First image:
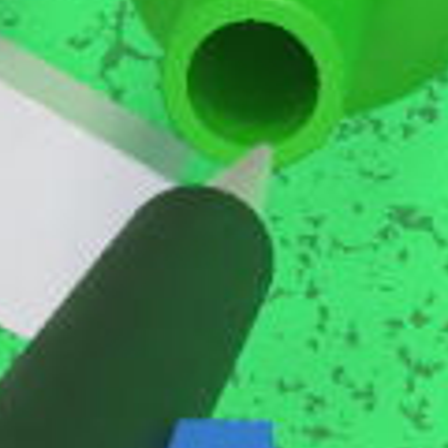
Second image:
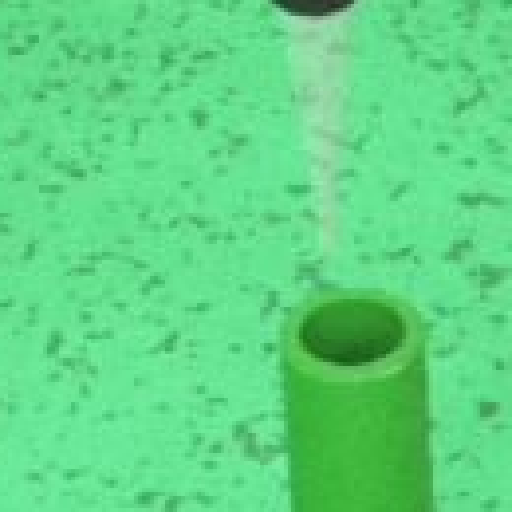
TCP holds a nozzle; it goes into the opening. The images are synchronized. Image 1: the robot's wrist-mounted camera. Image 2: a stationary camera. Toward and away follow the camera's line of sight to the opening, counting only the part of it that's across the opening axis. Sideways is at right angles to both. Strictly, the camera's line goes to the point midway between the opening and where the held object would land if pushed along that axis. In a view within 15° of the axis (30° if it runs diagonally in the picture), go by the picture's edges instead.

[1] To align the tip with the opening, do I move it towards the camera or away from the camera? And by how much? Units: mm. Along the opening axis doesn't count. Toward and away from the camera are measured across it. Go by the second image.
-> towards, 2.8 mm
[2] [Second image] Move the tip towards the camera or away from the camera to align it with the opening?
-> towards
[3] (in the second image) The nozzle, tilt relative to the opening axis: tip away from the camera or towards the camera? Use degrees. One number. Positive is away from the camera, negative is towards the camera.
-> 8
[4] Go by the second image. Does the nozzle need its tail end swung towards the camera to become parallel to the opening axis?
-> no
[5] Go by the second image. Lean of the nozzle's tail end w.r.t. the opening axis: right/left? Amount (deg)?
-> right, 1 deg
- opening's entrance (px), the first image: (253, 84)
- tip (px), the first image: (264, 152)
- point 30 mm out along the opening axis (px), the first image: (206, 207)
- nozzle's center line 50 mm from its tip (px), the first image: (169, 304)
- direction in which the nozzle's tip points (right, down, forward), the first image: [0.00, -0.12, 0.99]
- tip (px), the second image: (327, 248)
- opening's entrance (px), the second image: (352, 331)
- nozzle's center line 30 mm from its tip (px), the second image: (317, 45)
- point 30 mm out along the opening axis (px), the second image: (338, 107)
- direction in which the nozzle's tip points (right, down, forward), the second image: [0.01, 0.69, 0.73]
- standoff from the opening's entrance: 9.5 mm
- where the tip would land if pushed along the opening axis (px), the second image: (332, 317)
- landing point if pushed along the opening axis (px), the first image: (276, 115)
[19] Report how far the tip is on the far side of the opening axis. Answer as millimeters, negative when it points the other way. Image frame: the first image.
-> 2.0
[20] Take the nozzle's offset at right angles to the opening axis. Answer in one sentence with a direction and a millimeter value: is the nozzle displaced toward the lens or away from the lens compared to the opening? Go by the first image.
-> It is displaced 2.0 mm away from the lens.
